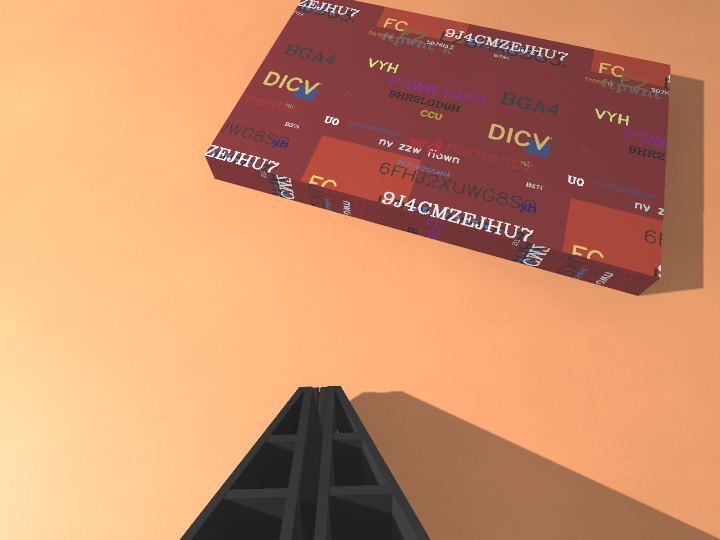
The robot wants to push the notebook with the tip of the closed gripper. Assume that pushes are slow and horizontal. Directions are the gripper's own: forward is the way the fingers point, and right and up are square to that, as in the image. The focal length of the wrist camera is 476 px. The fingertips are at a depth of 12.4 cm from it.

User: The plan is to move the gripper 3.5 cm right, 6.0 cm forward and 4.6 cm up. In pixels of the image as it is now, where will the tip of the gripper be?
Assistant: (428, 173)

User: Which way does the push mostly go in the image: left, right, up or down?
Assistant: up

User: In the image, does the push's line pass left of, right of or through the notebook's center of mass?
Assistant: Through it

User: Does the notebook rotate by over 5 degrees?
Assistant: No

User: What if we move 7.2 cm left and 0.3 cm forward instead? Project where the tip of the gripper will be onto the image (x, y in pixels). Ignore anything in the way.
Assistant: (50, 407)

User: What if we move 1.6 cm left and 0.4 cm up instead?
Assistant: (258, 395)

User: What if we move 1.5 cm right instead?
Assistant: (380, 404)
